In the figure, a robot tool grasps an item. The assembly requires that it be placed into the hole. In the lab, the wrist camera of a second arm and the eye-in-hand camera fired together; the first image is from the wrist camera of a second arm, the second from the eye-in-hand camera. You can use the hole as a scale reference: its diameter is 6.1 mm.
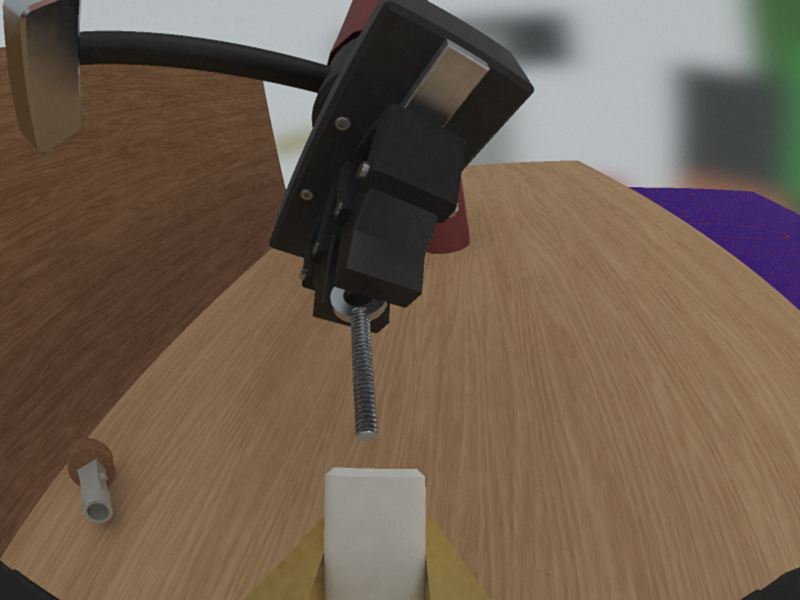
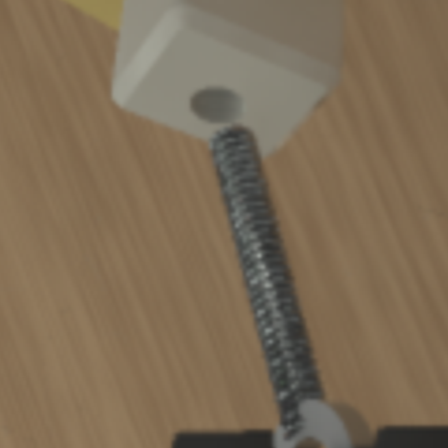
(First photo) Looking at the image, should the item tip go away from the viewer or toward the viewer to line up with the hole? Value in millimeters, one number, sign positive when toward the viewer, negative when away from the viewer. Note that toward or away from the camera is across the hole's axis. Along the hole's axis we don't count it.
0

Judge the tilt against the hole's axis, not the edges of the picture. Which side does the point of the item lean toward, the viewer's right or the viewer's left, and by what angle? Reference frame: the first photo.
The viewer's right, 5°

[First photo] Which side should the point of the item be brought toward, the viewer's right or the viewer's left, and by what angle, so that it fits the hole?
The viewer's left, 5°

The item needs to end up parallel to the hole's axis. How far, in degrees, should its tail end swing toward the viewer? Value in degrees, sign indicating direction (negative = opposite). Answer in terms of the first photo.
16

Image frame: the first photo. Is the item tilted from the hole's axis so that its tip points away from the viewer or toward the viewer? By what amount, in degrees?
16° toward
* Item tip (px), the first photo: (367, 437)
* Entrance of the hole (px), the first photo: (384, 468)
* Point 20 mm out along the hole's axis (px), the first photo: (385, 375)
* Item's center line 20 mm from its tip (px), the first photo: (362, 357)
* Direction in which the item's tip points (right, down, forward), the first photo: [0.11, 0.73, -0.67]
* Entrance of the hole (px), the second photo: (218, 105)
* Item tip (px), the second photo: (231, 138)
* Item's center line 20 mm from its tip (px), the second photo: (275, 305)
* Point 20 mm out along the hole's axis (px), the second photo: (202, 264)
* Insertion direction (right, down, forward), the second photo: [0.05, -0.89, 0.44]
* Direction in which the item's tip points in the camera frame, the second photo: [-0.24, -0.89, 0.40]
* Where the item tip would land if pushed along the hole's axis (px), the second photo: (236, 87)
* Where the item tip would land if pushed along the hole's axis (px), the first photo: (366, 468)
